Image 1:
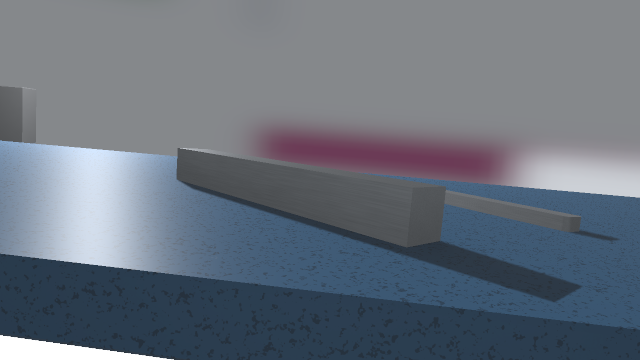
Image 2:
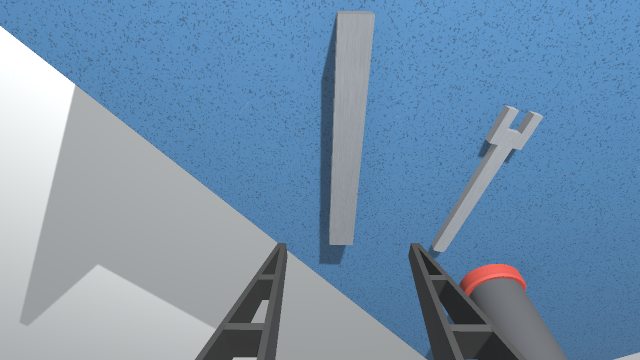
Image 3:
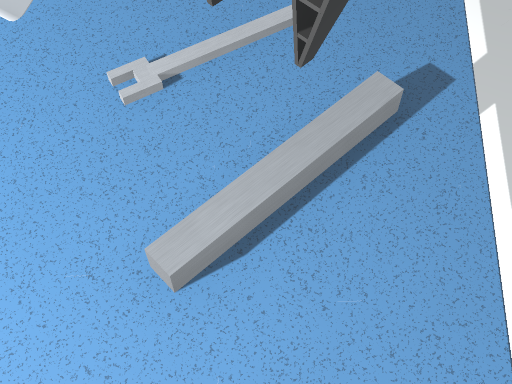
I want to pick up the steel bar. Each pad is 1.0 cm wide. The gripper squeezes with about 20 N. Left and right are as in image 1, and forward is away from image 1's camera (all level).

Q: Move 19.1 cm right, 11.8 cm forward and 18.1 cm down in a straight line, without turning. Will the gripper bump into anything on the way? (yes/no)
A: no
